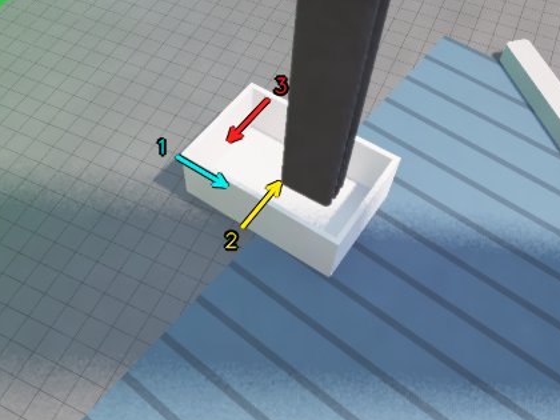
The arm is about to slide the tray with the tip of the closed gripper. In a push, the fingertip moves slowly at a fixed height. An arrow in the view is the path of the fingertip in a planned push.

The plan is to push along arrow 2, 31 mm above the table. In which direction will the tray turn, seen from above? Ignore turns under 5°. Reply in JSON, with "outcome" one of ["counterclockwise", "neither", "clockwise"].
{"outcome": "neither"}
